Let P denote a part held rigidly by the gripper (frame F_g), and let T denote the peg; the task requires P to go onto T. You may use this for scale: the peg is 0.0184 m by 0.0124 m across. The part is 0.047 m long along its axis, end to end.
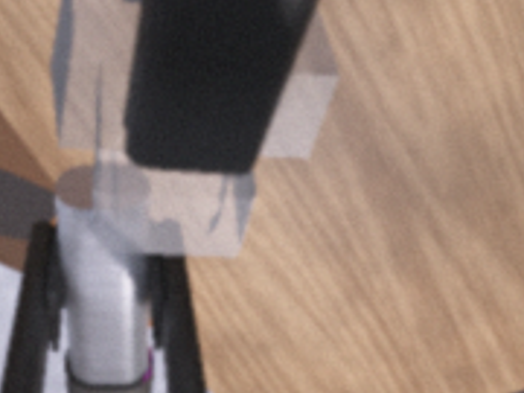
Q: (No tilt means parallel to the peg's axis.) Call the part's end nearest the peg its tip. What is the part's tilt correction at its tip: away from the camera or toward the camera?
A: The tip needs 16° toward the camera.

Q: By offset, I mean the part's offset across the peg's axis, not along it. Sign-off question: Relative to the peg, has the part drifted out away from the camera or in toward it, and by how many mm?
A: In toward the camera, 8.2 mm

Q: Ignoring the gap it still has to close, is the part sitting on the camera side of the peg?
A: Yes

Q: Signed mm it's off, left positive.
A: -11.6 mm

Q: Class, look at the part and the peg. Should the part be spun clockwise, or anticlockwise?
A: anticlockwise

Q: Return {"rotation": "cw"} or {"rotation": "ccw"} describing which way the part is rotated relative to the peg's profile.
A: {"rotation": "cw"}

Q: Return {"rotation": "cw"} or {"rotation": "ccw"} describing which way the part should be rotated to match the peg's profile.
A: {"rotation": "ccw"}
